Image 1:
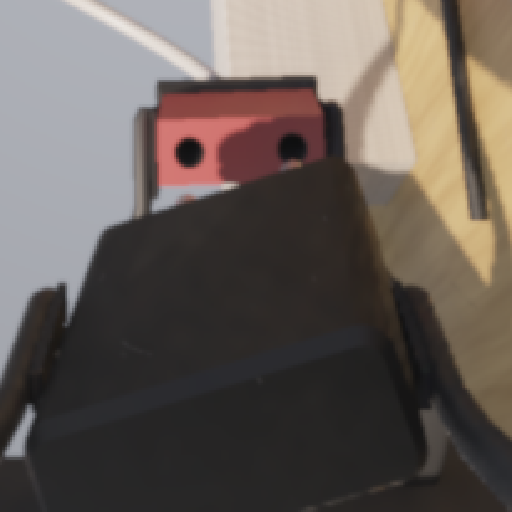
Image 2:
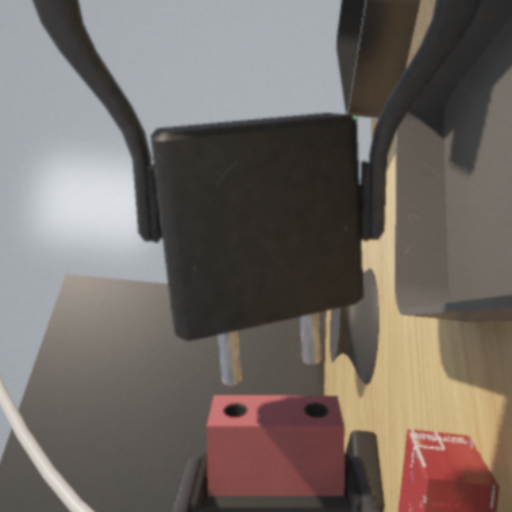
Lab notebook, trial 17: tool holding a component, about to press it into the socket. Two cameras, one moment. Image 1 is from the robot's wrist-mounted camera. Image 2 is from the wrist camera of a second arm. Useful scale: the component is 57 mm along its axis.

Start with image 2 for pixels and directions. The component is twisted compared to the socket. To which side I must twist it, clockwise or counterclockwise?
Clockwise

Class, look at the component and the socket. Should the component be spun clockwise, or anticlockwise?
clockwise

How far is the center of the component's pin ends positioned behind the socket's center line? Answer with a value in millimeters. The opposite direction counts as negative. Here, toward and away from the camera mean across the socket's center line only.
-2

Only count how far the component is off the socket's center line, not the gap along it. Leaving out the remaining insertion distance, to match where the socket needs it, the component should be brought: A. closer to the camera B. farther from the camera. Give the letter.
B

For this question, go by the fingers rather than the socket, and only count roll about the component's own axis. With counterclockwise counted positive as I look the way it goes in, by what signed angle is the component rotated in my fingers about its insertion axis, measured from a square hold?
18°

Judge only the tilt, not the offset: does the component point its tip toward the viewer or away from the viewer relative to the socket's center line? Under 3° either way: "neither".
away

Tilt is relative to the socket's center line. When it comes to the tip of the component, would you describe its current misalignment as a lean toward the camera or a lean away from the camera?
Away

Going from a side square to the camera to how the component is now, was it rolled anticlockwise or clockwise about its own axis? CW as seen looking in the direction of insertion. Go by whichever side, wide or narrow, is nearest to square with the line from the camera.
anticlockwise

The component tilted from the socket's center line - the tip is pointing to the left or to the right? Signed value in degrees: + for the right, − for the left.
4
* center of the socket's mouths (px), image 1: (241, 150)
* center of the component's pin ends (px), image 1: (240, 188)
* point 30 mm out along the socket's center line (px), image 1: (248, 222)
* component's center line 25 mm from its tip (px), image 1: (234, 276)
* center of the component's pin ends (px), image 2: (273, 370)
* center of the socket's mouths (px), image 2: (275, 410)
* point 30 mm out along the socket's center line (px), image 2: (275, 285)
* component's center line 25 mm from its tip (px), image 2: (264, 266)
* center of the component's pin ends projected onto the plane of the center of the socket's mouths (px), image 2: (273, 416)
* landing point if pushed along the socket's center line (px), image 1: (238, 164)
